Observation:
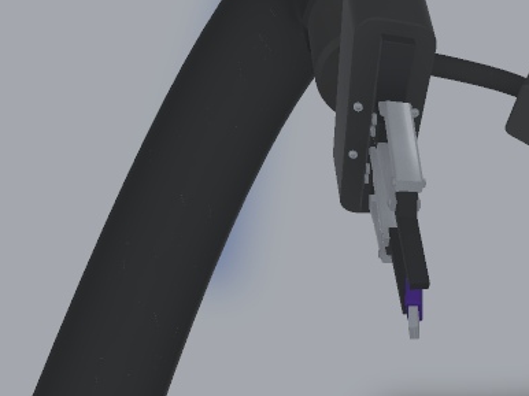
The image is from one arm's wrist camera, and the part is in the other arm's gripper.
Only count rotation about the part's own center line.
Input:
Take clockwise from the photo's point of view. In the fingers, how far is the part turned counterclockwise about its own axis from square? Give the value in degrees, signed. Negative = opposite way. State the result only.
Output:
13
